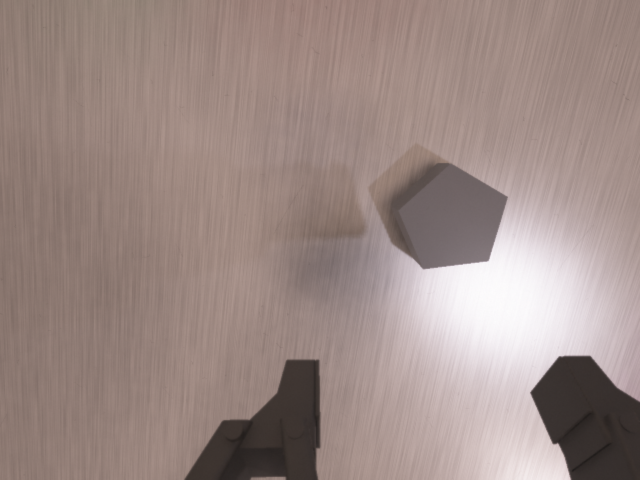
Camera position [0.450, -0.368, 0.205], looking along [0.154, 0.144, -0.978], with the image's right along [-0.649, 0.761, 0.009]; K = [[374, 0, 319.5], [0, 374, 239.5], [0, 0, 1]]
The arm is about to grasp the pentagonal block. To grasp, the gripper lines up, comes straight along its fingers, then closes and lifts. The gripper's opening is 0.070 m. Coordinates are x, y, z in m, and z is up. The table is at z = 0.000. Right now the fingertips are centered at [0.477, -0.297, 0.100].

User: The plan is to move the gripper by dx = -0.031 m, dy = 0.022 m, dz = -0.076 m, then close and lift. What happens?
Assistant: The fingers miss it, and close on air.
